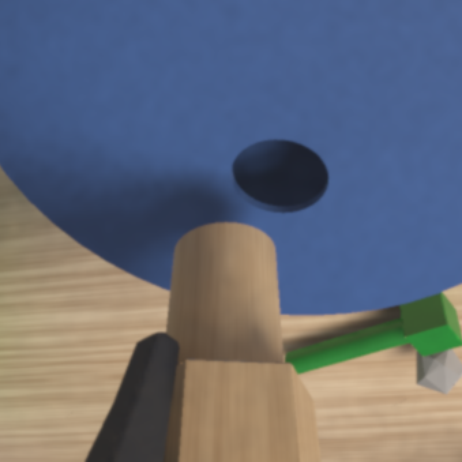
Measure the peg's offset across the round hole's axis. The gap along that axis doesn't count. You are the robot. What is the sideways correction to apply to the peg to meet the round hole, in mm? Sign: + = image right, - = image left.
+10.1 mm
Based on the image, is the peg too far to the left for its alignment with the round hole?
Yes
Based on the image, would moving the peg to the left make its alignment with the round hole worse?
Yes
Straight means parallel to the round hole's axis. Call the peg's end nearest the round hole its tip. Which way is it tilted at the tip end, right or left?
left
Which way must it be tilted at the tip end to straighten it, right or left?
right
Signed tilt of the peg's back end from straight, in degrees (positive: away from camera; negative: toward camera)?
+3.5°
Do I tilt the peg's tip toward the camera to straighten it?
No.
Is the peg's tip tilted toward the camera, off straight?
Yes.
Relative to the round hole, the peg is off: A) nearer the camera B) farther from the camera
B
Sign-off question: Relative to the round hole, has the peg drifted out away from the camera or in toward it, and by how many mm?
Out away from the camera, 11.2 mm
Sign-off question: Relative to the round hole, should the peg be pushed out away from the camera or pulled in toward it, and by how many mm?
In toward the camera, 11.2 mm
